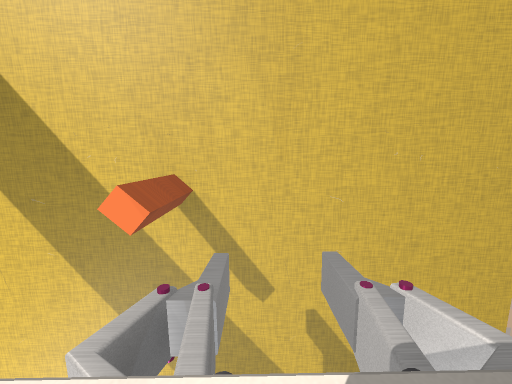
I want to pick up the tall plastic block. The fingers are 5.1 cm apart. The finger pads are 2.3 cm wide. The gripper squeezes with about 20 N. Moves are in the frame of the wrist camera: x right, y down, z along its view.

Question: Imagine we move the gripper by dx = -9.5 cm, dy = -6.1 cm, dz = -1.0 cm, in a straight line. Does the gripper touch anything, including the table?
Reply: Yes

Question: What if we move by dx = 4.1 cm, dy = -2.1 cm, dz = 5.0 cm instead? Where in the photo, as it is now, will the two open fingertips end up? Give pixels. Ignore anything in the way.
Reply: (289, 222) and (355, 221)

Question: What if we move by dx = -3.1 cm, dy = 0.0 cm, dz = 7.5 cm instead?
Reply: (204, 242) and (261, 241)

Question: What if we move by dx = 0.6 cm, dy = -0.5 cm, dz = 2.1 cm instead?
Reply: (242, 253) and (321, 252)

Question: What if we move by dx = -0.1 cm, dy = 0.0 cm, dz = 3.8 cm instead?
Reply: (234, 253) and (305, 252)
